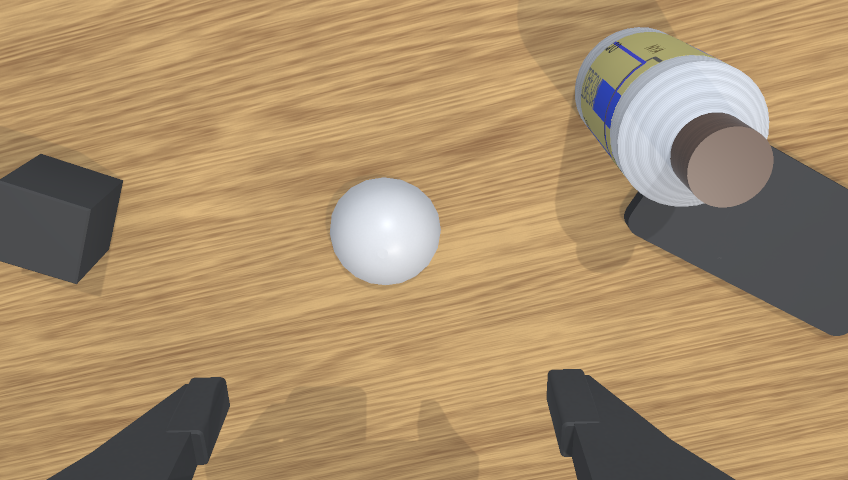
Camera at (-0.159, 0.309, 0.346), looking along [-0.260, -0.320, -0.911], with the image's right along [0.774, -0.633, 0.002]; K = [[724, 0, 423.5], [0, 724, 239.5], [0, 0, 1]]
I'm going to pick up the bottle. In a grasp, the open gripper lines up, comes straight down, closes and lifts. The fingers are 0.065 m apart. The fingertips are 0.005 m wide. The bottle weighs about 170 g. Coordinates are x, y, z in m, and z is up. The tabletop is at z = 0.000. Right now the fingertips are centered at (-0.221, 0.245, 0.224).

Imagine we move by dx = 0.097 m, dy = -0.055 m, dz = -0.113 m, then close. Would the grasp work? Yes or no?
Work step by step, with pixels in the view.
Open fingertips: (630, 142) and (824, 137)
Their height above the table: 0.111 m
Way in: clear.
The fingers overlap it by 0.009 m from their tips.
Width at the pads: 0.026 m
Once gripped, the pads press on it about 15° from head-on.
Weight: about 170 g
Center of mass: (665, 114), 0.006 m horizontally from the middle of where it's gripped
The pads can hold that.
Answer: Yes
